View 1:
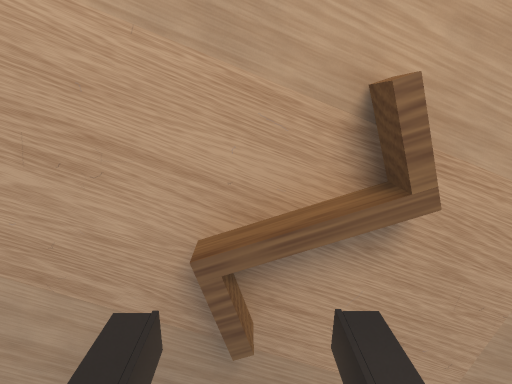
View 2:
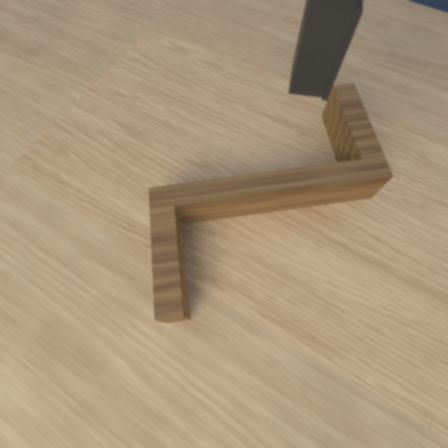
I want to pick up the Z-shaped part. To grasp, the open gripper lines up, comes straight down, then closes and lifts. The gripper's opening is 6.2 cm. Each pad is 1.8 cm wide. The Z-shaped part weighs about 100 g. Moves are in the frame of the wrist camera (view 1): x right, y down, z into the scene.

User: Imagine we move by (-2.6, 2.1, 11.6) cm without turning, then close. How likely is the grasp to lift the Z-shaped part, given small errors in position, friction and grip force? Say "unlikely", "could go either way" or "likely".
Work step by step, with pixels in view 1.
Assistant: Open fingertips: (176, 284) and (258, 283)
Their height above the table: 1.4 cm
Way in: clear.
The fingers overlap it by 2.0 cm from their tips.
Width at the pads: 2.2 cm
Once gripped, the pads press on it head-on.
Weight: about 100 g
Center of mass: (308, 226), 8.0 cm horizontally from the middle of where it's gripped
The pads can hold that.
Answer: likely

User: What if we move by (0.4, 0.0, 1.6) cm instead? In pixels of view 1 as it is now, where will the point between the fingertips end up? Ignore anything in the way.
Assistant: (258, 310)

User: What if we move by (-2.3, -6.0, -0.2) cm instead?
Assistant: (181, 161)

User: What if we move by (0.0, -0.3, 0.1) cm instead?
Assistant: (247, 318)
